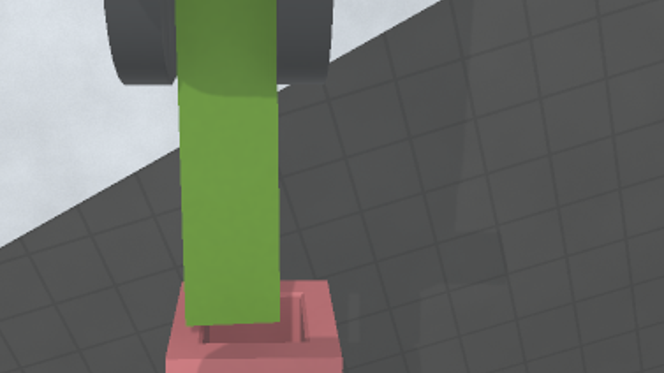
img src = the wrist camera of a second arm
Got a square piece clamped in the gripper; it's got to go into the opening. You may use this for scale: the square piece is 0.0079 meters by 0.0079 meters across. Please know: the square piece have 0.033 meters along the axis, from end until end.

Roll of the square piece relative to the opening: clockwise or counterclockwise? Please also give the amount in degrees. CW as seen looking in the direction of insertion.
3° counterclockwise
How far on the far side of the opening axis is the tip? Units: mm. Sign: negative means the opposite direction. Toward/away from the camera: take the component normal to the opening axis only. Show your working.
Tip at (231, 303), opening at (254, 315)
Gap along the axis ≈ 1.4 mm
Pushed straight in, it lands at (232, 317)
Its miss has a component of 1.3 px toward the camera
Scale that way ≈ 5.41 px/mm
Offset = 1.3 / 5.41 = 0.2 mm
Answer: -0.2
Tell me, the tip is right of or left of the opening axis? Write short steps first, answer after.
Tip at (231, 303), opening at (254, 315)
Gap along the axis ≈ 1.4 mm
Pushed straight in, it lands at (232, 317)
Its miss has a component of 22.3 px left
Scale that way ≈ 11.23 px/mm
Offset = 22.3 / 11.23 = 2.0 mm
Answer: Left
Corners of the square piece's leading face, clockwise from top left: (188, 286), (272, 282), (280, 322), (185, 326)
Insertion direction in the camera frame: [0.01, 0.98, 0.20]
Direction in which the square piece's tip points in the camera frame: [0.01, 0.98, 0.17]
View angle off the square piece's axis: 65°
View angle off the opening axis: 62°
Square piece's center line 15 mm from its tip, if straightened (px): (229, 139)
